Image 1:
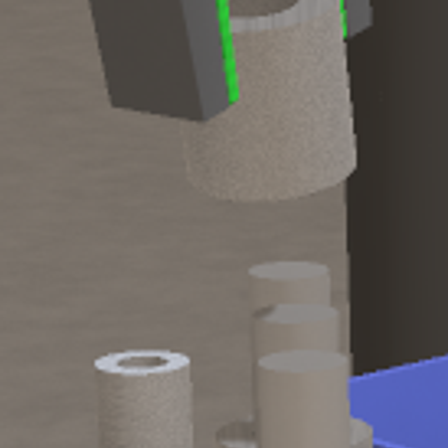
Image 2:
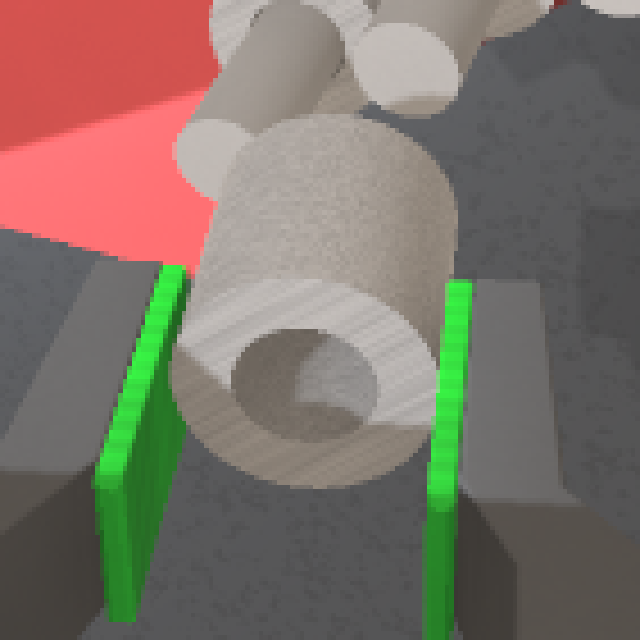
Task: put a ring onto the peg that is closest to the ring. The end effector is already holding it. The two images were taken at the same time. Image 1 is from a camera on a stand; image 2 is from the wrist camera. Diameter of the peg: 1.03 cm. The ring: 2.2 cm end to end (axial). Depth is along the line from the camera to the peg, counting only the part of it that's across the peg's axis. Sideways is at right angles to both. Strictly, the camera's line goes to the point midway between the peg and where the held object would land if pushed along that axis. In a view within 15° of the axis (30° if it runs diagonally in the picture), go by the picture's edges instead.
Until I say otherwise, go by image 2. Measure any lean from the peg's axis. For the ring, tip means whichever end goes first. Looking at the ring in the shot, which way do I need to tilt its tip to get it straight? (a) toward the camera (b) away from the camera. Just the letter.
a
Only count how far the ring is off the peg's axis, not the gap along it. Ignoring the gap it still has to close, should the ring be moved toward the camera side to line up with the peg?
Yes
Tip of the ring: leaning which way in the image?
Left
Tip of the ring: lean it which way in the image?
Right
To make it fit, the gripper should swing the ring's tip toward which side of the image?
Right
